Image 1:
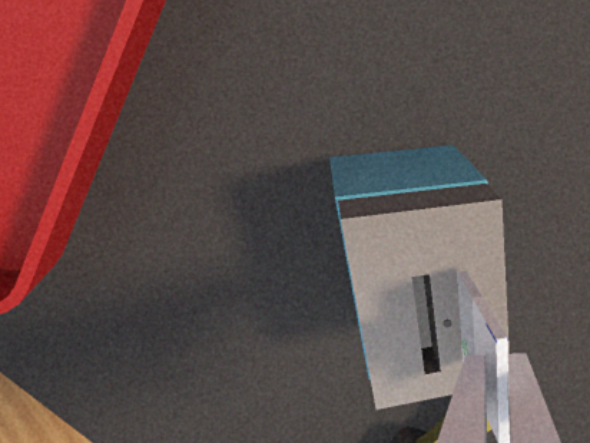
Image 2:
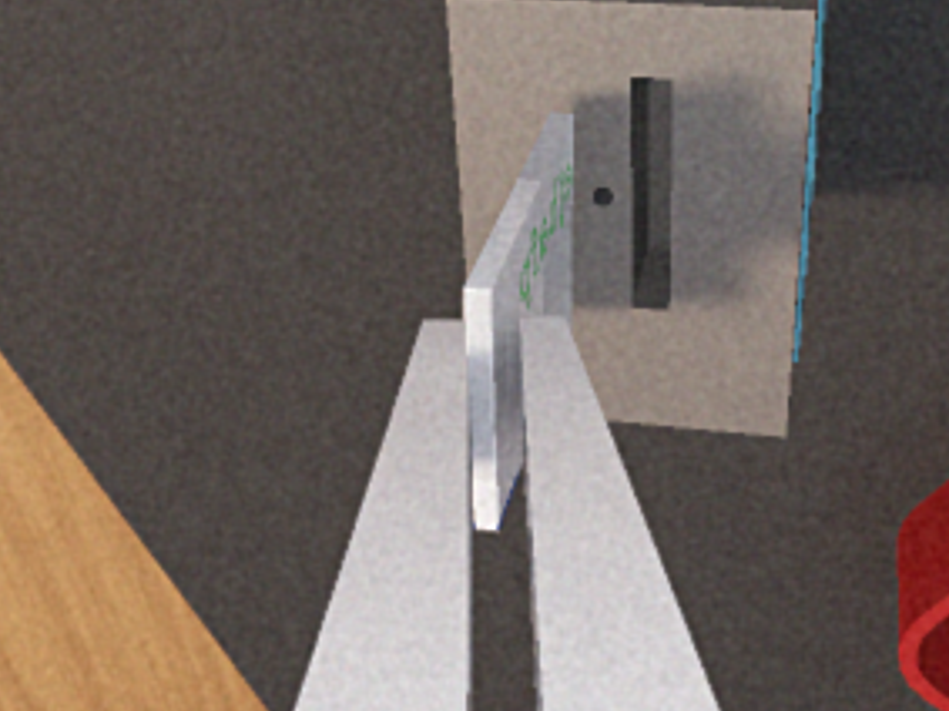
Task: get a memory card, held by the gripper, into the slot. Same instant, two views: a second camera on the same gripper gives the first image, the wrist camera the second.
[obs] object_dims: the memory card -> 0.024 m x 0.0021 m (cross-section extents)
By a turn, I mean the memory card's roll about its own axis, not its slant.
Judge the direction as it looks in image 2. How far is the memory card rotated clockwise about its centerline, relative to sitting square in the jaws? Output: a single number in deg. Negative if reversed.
0
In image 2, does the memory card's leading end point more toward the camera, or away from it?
Away
